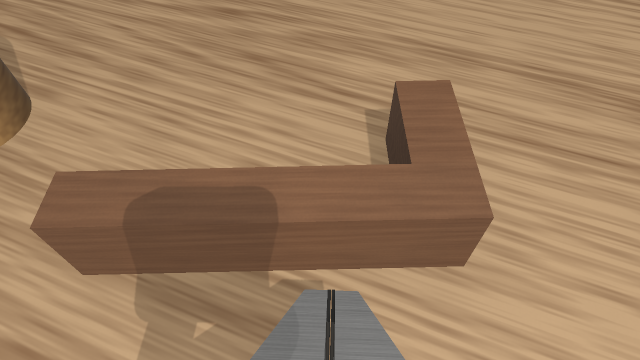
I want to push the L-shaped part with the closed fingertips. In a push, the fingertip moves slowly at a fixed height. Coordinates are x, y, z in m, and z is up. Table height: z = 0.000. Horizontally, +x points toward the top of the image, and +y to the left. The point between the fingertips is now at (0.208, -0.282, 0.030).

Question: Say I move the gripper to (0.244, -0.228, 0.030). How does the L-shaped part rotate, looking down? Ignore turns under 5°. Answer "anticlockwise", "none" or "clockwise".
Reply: clockwise

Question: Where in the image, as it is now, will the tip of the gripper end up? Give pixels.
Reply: (168, 205)
